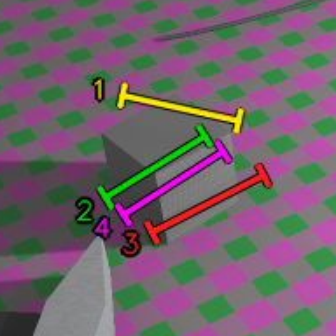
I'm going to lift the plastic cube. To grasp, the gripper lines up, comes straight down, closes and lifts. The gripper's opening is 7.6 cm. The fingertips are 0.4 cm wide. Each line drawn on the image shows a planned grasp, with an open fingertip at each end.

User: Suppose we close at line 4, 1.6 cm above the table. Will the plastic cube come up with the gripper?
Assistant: Yes
